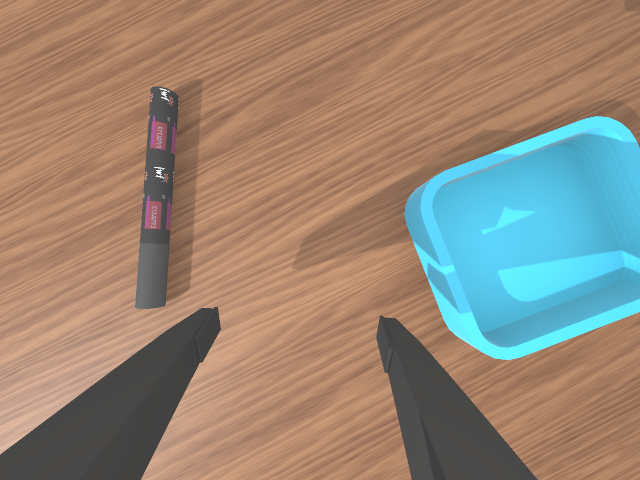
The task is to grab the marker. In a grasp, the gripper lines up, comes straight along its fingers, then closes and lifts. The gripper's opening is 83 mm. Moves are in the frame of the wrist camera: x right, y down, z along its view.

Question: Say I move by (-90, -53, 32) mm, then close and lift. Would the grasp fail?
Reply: No

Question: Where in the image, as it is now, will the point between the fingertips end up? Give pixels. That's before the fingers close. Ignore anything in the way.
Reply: (165, 224)

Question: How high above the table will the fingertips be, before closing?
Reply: 8 mm

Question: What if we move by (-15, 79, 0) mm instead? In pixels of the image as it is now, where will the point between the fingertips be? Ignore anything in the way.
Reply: (269, 472)

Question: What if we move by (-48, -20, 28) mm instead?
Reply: (227, 275)

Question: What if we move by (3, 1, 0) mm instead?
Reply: (304, 323)

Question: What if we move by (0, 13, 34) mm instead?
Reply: (303, 325)

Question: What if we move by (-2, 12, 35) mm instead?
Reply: (300, 322)
